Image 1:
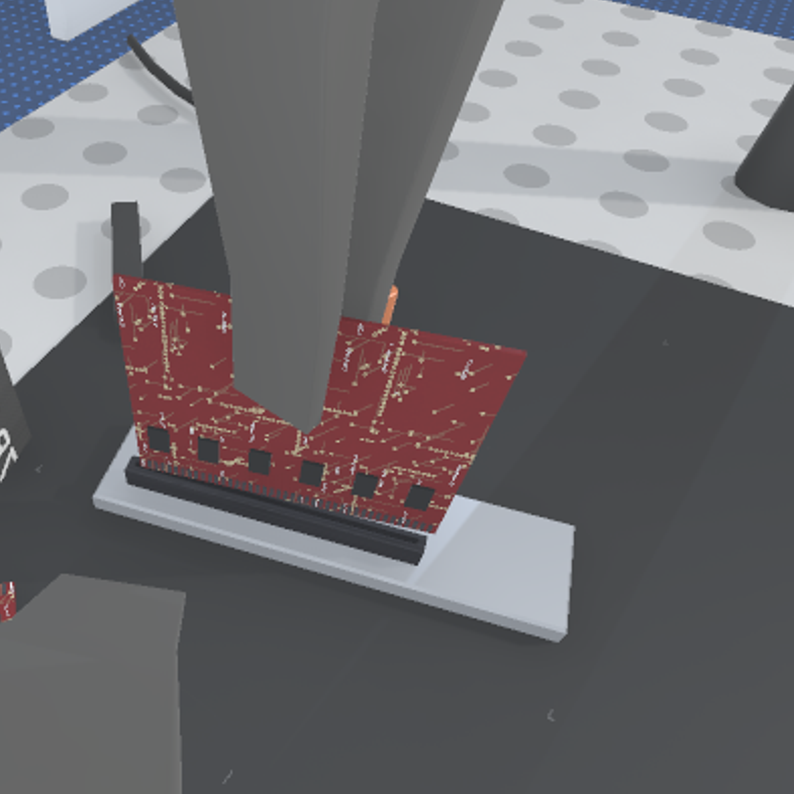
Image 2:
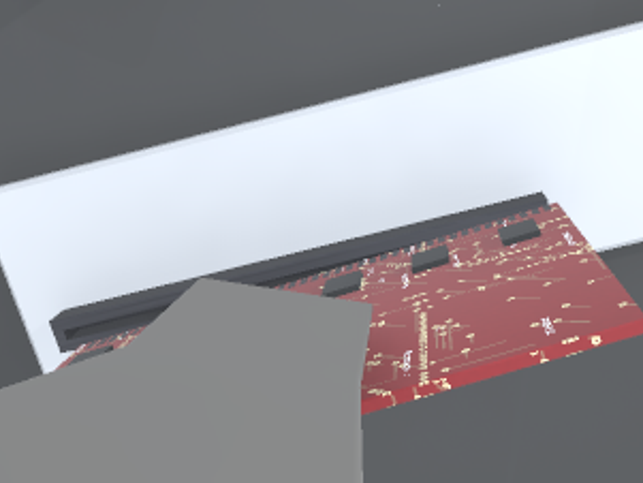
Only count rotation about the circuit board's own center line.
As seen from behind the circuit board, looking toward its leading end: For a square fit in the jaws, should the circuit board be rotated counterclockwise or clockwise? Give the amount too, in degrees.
Clockwise, 26°

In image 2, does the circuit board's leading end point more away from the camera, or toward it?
Away

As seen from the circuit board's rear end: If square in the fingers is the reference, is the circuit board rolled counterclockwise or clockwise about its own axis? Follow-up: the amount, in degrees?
Counterclockwise, 26°

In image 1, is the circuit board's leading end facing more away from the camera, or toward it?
Away
